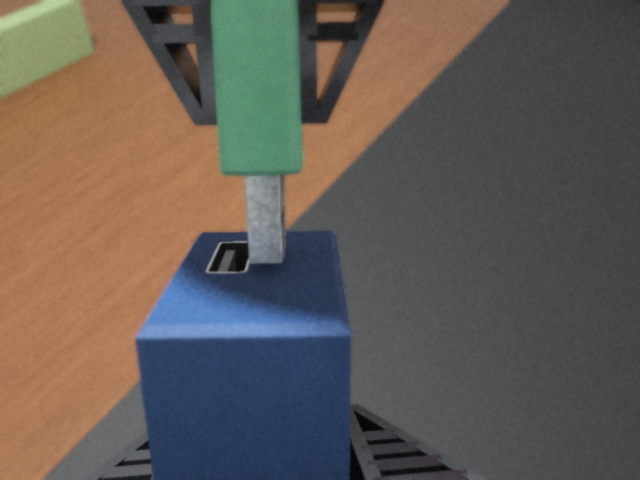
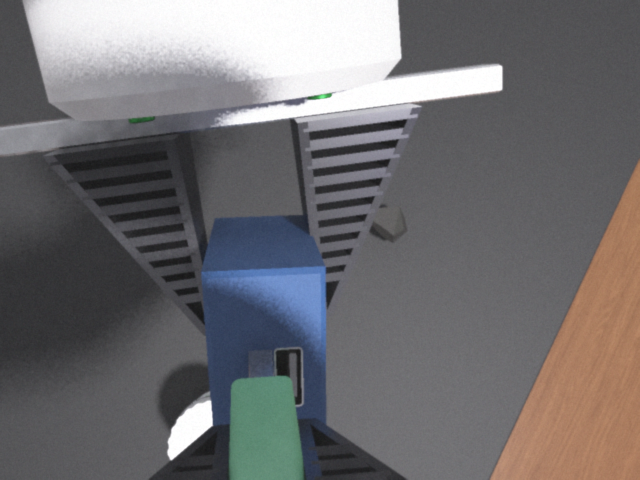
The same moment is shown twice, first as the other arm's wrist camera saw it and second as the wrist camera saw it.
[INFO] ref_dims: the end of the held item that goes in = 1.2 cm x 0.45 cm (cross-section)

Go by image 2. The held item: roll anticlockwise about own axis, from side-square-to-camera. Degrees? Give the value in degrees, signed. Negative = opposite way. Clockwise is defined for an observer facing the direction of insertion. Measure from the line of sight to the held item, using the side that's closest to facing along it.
-1

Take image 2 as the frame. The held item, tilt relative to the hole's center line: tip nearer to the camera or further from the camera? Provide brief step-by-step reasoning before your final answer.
If it were straight, the held item would be seen about 30° from end-on
It's seen about 35° from end-on
Its back end leans 35 - 30 = 5° further from the camera, so its tip points nearer to the camera
Answer: nearer

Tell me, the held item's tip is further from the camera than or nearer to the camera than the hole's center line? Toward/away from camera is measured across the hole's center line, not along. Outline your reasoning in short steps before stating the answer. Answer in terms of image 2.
Image 2: tip at [261, 376], hole at [289, 377]
Image 1: tip at [269, 253], hole at [232, 256]
Let g be the gap along the axis, d the offset away from image 2's camera, and s the offset to the right in image 2
s ≈ -5.4 mm
In image 2 it looks -1.1 mm out along the axis: 0.5 g + 0.87 d + 0.04 s = -1.1
In image 1 it looks 0.0 mm out along the axis: 0.94 g + 0.34 d + 0.04 s = 0.0
Solving: g = 0.8 mm, d = -1.4 mm
Answer: nearer
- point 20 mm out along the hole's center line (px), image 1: [223, 115]
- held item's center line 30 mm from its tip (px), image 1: [260, 30]
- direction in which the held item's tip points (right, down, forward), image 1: [0.02, 0.97, 0.23]
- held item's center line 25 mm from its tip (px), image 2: [266, 472]
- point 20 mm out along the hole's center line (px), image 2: [297, 440]
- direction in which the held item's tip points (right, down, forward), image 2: [-0.12, -0.37, 0.92]
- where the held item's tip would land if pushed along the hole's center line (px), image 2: [260, 374]
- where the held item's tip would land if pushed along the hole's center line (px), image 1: [269, 258]

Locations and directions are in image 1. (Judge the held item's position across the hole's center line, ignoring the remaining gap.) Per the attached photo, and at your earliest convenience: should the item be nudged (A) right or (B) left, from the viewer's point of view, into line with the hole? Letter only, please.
B

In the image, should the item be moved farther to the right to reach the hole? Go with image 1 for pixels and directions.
No

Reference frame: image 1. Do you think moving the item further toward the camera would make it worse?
Yes

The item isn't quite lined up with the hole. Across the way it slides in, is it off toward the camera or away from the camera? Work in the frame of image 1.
toward
